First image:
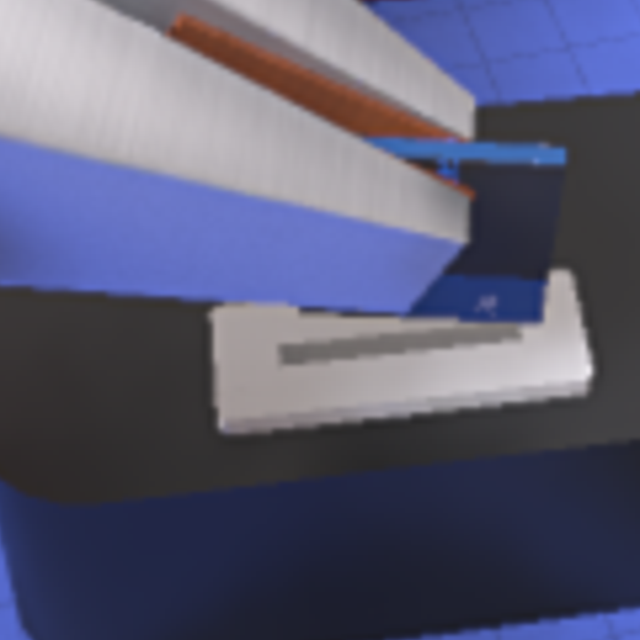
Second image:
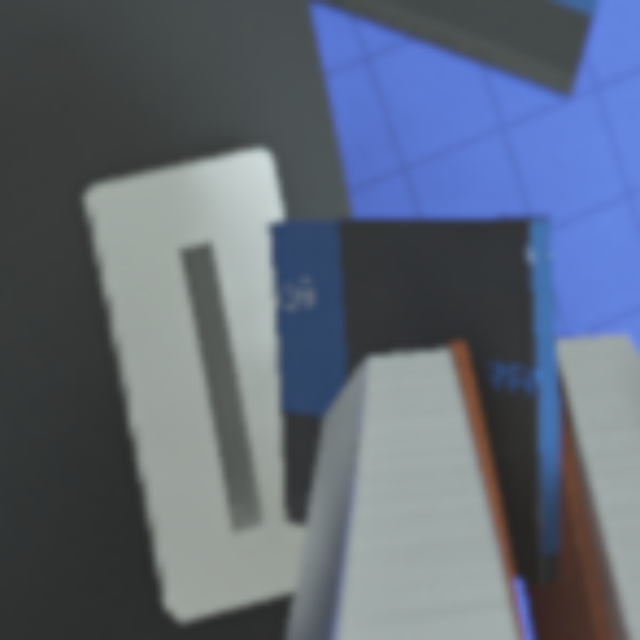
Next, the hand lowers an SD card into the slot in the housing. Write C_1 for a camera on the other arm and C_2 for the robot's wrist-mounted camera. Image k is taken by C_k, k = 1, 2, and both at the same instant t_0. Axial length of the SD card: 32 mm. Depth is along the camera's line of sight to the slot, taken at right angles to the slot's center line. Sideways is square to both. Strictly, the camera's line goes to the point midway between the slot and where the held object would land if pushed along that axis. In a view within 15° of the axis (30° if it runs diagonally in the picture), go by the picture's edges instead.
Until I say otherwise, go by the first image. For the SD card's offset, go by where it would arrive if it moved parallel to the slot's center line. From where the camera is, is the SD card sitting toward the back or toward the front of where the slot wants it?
front
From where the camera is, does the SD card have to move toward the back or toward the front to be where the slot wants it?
back
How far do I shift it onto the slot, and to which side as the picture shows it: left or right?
2 mm to the left
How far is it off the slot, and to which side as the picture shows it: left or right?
2 mm to the right
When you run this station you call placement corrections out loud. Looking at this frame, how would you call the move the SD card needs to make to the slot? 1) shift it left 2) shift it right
1
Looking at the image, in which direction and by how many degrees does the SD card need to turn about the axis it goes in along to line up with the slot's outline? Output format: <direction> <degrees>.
counterclockwise 9
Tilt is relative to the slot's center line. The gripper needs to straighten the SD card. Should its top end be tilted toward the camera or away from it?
away
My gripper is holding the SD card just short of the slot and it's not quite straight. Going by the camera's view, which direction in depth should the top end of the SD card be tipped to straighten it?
Away from the camera
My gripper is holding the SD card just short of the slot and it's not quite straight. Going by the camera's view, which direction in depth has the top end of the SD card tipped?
Toward the camera
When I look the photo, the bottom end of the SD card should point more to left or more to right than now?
right
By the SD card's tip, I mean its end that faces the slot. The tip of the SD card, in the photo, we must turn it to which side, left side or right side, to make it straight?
right
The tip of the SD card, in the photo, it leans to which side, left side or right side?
left
